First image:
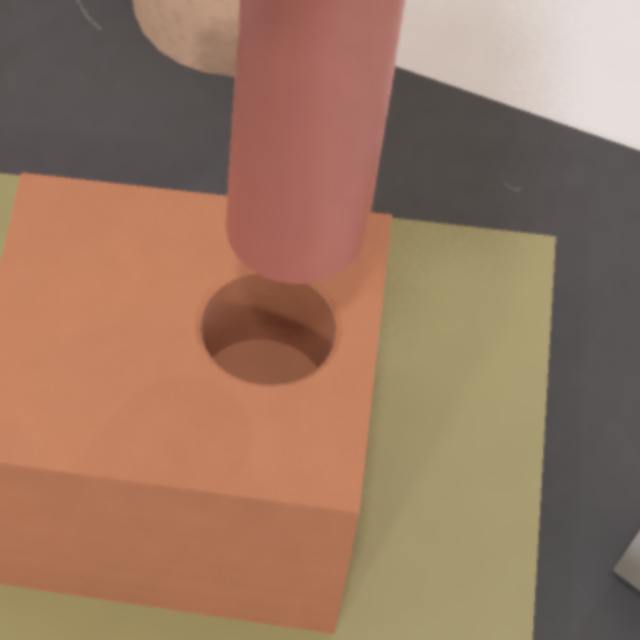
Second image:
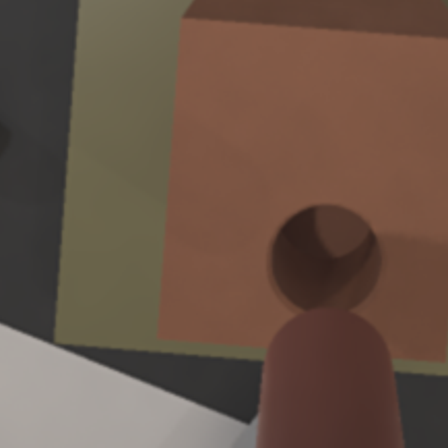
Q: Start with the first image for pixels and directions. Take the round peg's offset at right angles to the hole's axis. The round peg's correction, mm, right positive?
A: -3 mm
